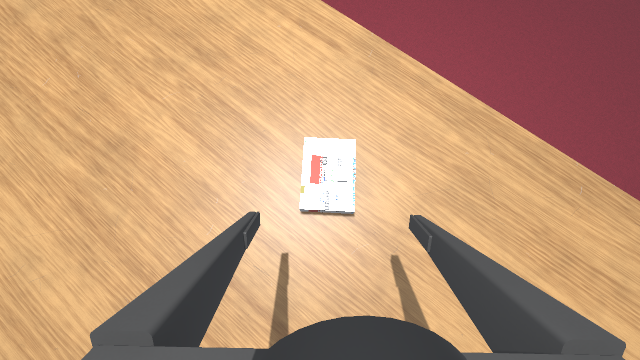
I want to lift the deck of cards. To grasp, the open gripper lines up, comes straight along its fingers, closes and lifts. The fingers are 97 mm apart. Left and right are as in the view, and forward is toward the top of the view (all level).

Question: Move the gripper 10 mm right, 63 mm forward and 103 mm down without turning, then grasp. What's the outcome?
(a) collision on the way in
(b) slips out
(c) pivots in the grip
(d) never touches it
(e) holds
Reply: e

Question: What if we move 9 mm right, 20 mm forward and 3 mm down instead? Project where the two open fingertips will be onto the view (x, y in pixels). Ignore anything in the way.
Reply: [275, 188] and [417, 191]

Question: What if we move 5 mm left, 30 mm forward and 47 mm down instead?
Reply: [268, 189] and [381, 191]
